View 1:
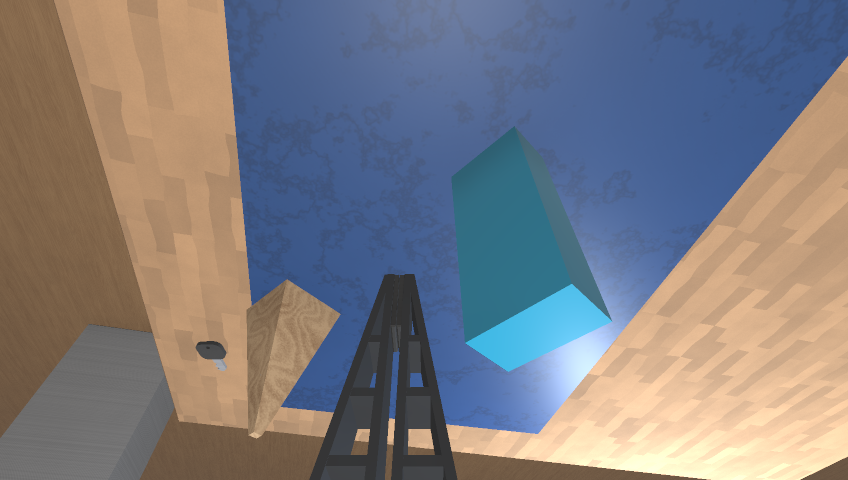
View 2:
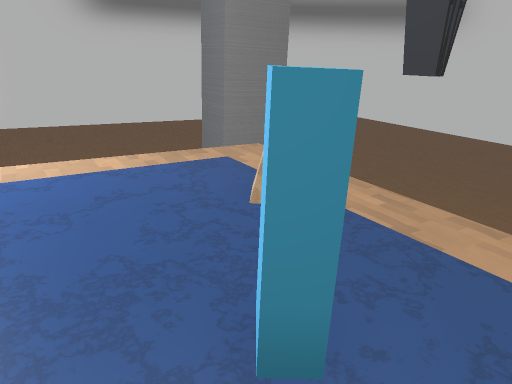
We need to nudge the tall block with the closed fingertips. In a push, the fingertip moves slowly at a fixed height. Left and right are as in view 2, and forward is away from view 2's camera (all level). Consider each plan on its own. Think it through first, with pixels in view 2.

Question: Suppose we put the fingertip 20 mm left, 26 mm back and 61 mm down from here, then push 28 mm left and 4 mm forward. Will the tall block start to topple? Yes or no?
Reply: Center of mass: (294, 220)
Path: (373, 231) to (304, 224)
The push is 60 mm up, and the edge of the base is 14 mm past the center of mass.
Tipping takes table friction over about 0.2, and most tables have more.
Answer: Yes

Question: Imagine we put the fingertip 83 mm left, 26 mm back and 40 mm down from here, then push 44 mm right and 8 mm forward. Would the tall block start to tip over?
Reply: Center of mass: (294, 220)
Path: (219, 177) to (328, 176)
The push is 80 mm up, and the edge of the base is 14 mm past the center of mass.
Tipping takes table friction over about 0.2, and most tables have more.
Answer: Yes
